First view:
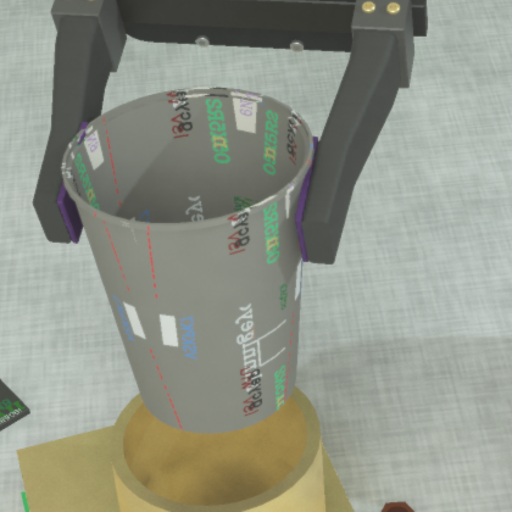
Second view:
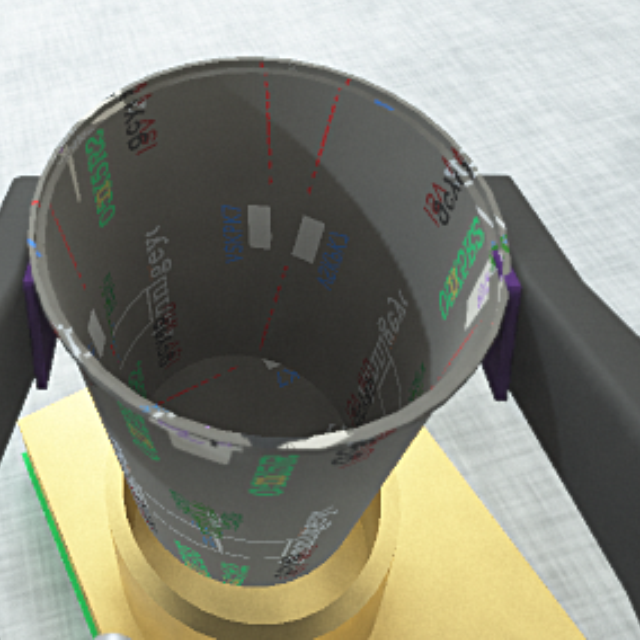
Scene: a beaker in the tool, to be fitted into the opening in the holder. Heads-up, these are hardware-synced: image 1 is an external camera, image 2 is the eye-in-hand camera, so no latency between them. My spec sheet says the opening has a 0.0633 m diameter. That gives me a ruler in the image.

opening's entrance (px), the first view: (215, 436)
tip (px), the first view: (218, 379)
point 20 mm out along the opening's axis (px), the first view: (210, 392)
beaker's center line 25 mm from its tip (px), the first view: (210, 321)
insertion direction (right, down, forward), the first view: [0.07, 0.82, 0.57]
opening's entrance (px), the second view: (248, 480)
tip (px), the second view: (242, 459)
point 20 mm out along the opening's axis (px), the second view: (249, 442)
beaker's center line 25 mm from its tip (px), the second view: (246, 407)
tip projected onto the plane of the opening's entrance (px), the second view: (242, 500)
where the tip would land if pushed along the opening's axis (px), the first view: (223, 426)
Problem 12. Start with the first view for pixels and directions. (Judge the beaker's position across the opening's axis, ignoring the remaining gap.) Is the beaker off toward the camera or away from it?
away
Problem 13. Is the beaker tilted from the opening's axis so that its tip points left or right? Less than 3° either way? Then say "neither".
neither
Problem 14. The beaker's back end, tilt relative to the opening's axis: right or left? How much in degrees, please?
1° left
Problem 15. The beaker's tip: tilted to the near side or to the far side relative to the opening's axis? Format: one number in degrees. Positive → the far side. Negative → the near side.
-2
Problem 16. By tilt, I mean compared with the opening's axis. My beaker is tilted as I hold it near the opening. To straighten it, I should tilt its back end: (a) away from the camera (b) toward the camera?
b
